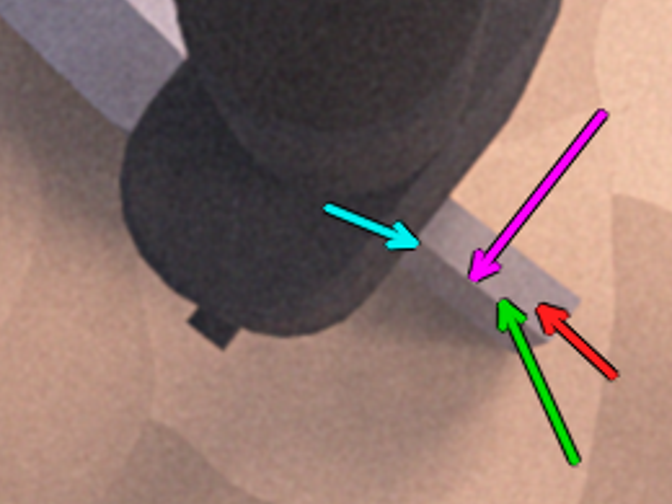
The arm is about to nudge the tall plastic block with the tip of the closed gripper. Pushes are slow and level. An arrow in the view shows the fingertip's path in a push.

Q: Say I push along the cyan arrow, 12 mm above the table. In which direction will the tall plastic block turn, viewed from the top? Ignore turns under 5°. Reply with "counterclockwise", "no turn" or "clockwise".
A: no turn
